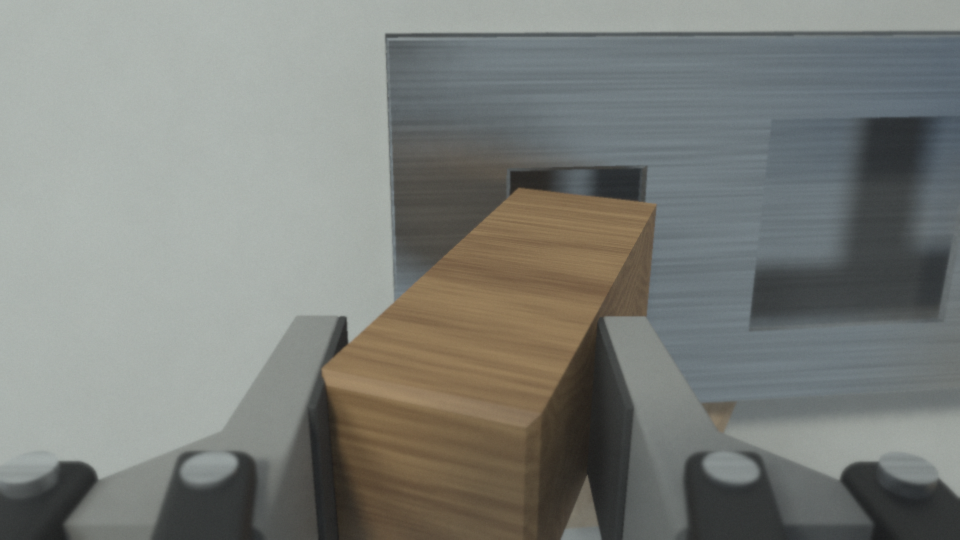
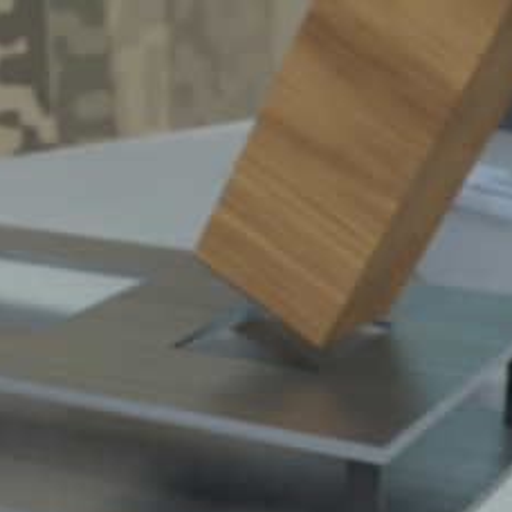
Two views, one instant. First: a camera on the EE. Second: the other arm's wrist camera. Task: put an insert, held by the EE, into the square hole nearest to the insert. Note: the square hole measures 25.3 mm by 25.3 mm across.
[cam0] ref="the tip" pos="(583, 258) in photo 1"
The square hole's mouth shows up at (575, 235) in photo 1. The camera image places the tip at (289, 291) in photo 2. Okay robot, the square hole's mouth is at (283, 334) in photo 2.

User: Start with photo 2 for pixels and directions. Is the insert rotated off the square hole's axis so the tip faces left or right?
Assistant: left
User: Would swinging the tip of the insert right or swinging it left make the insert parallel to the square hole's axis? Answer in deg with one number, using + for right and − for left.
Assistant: 26
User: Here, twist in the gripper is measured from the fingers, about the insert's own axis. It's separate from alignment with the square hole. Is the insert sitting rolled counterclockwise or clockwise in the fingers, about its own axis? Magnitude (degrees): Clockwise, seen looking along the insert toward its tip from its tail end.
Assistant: 0 degrees
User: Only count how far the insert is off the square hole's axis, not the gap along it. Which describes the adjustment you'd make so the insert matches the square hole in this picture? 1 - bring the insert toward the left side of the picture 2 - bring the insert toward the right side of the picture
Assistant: 1
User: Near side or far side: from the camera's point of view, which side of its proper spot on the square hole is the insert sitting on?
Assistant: Far side
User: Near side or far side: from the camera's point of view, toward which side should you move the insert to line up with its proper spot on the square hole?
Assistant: Near side
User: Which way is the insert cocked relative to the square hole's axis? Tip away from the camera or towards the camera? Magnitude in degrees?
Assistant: 9 degrees away
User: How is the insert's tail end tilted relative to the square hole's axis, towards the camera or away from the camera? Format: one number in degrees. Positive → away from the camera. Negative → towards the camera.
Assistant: -9
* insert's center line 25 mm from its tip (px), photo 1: (545, 315)
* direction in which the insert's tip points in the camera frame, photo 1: [0.35, -0.37, 0.86]
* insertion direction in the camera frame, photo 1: [-0.12, -0.31, 0.94]
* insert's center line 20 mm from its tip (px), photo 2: (348, 182)
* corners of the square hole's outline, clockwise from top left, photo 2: (174, 346), (253, 303), (389, 323), (318, 370)
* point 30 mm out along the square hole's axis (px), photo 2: (281, 140)
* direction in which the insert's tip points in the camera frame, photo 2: [-0.44, 0.70, 0.57]
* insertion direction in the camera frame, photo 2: [0.01, 0.87, 0.50]
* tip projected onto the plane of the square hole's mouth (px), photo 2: (290, 330)
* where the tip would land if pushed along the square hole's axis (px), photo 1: (575, 248)
